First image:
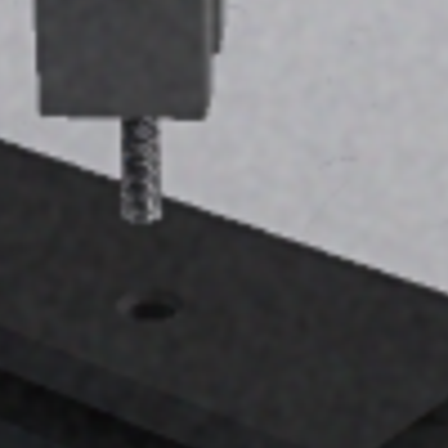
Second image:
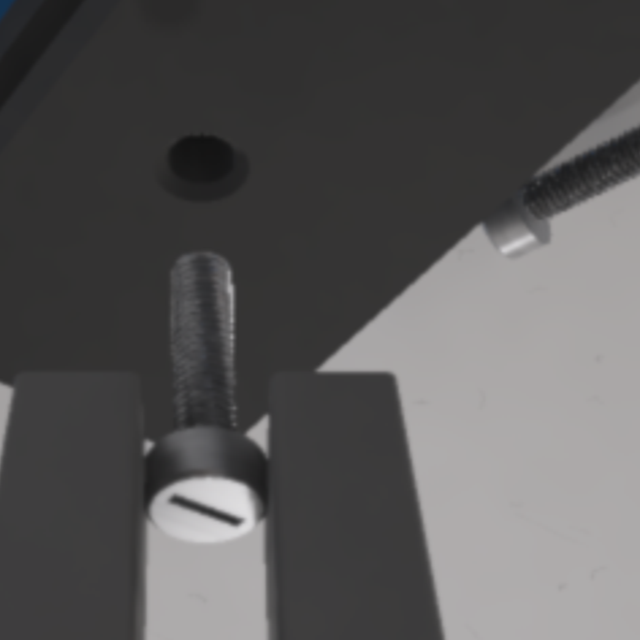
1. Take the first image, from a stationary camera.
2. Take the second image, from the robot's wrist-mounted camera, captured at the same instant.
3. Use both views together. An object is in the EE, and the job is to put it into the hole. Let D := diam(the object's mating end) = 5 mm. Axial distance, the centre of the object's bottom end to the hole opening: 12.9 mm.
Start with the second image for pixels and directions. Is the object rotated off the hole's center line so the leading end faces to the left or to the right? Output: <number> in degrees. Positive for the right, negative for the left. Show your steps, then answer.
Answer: Leading end at (201, 270)
20 mm back along its center line: (205, 462)
If it were straight, that would be at (201, 462)
The difference has a component of 4.4 px to the right
At about 12.98 px/mm, that's 4.4 / 12.98 = 0.3 mm
Its tail end leans asin(0.3 / 20) = 1° that way, so its leading end points to the left
So: -1
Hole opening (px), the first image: (150, 305)
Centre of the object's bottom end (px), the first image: (141, 214)
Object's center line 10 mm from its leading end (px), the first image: (140, 141)
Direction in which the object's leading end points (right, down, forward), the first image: [0.06, 0.87, 0.48]
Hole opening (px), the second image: (201, 168)
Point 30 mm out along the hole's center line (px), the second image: (201, 439)
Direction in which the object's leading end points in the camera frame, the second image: [-0.02, -0.79, 0.61]
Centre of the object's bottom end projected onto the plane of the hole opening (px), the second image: (201, 161)
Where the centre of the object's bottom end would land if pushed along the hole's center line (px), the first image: (143, 304)
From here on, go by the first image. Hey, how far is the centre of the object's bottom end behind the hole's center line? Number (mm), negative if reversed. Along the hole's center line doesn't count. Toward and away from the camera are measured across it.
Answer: 0.1
